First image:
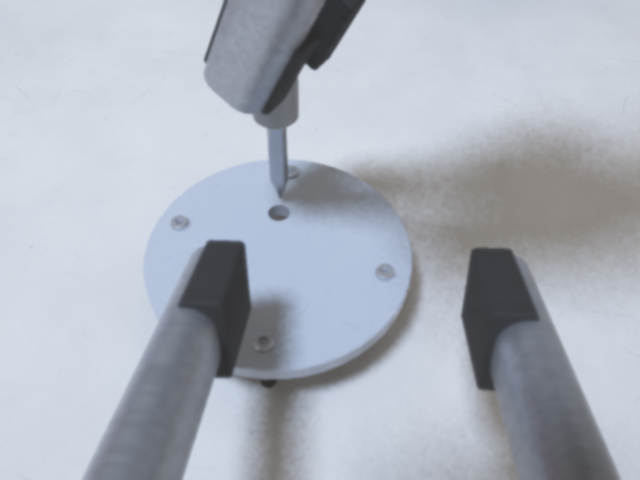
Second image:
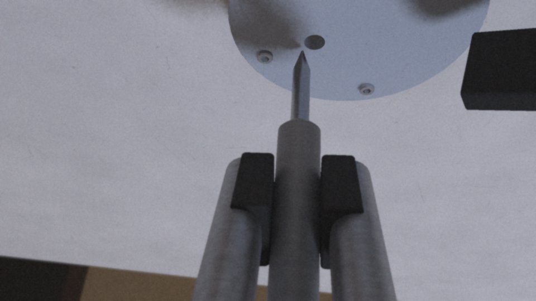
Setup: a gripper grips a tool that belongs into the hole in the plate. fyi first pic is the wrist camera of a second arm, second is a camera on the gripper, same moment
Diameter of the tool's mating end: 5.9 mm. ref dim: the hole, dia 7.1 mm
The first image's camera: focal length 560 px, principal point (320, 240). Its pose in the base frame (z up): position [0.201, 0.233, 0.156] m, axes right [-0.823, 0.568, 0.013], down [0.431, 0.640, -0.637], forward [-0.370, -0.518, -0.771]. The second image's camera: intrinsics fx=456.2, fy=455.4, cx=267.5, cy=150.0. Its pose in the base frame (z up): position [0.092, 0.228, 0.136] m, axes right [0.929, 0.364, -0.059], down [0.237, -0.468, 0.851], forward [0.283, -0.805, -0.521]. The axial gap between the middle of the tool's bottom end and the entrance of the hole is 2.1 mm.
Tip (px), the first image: (280, 197)
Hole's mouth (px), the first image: (278, 212)
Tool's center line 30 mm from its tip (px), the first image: (276, 124)
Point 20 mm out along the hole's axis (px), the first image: (275, 167)
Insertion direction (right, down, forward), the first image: [-0.01, 0.64, 0.77]
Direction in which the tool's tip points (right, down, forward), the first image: [-0.02, 0.64, 0.77]
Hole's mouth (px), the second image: (314, 42)
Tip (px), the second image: (302, 51)
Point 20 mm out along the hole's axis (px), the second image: (314, 88)
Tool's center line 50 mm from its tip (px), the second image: (297, 179)
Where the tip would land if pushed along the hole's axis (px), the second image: (302, 46)
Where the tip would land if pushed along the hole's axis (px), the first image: (280, 202)
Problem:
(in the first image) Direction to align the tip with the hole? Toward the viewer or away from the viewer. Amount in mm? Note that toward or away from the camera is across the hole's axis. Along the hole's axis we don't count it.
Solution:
Toward, 4.5 mm
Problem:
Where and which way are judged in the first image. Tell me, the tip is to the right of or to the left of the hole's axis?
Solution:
Right
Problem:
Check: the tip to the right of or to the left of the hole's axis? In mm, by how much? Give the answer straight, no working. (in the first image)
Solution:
Right, 0.7 mm
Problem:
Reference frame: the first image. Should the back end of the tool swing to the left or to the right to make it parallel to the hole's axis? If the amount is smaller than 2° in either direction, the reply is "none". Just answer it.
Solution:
none
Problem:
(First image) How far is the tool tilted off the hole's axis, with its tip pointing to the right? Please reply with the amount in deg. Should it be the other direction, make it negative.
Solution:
0
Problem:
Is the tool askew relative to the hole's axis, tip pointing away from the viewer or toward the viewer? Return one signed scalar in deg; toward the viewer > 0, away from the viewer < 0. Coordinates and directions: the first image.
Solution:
0
